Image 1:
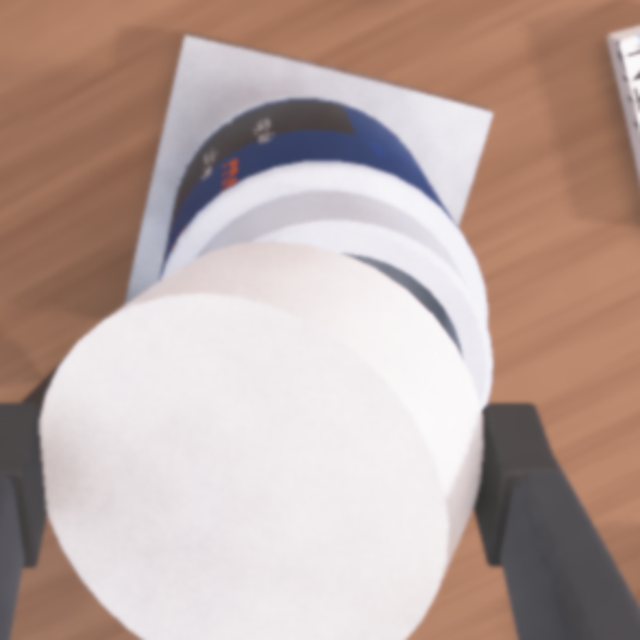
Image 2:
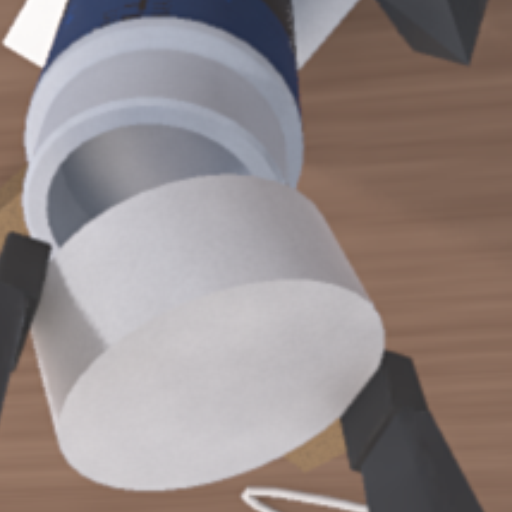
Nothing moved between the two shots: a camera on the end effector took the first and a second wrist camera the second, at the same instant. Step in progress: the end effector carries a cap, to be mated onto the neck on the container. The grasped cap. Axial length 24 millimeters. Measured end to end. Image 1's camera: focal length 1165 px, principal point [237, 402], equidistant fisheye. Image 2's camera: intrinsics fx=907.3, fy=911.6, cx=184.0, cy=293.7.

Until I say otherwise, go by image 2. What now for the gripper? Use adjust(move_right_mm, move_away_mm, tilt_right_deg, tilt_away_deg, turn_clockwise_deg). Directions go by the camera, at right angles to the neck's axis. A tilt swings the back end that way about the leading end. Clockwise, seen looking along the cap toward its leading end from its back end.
adjust(-6.8, -2.2, -21, -6, 0)
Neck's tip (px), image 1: [331, 381]
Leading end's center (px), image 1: [291, 430]
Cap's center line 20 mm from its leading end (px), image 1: [240, 493]
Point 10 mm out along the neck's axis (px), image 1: [336, 408]
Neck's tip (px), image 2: [155, 219]
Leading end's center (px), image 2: [184, 293]
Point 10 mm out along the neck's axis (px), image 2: [151, 251]
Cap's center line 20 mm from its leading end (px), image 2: [219, 380]
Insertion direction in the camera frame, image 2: [0.05, -0.67, 0.74]
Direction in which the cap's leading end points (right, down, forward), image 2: [-0.30, -0.74, 0.61]
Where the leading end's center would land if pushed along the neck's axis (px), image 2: [189, 231]
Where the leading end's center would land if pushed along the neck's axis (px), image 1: [286, 379]
